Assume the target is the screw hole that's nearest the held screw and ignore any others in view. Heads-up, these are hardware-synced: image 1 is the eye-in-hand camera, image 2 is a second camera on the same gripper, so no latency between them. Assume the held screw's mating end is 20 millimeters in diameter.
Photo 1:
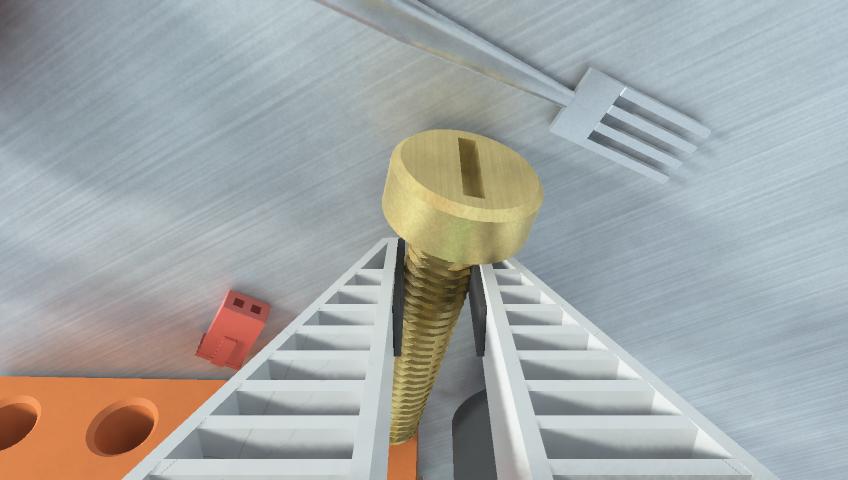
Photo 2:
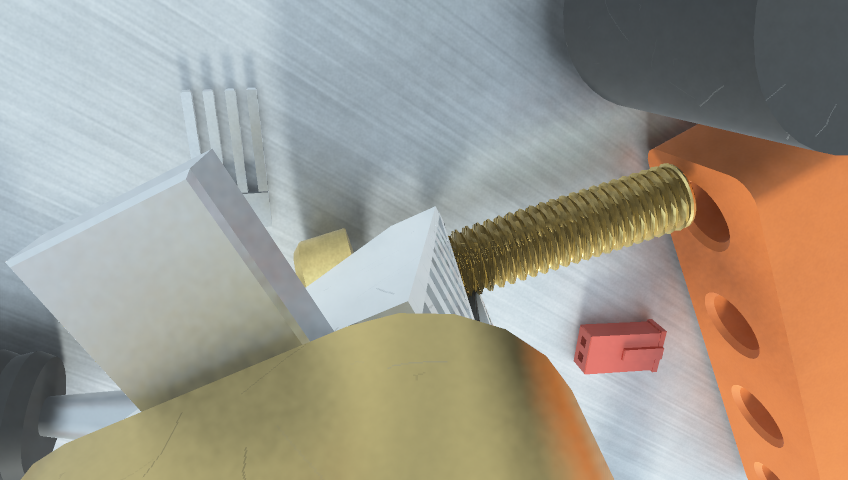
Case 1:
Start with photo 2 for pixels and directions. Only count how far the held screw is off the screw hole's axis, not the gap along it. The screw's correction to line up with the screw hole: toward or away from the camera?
Away

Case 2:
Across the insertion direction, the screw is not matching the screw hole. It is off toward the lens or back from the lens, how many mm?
Toward the lens, 5.0 mm.

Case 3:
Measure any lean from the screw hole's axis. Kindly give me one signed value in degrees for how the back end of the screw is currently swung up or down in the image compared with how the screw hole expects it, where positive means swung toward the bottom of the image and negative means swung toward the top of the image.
-10°

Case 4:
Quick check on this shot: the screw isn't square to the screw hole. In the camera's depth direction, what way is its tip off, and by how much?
Away from the camera, 6°

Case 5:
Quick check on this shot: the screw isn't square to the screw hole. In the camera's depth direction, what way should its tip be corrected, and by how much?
Toward the camera, 6°

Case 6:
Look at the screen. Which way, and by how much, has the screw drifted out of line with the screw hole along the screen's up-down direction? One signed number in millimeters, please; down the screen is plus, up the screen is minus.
-8.4 mm

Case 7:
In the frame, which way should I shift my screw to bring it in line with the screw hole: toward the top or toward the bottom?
bottom
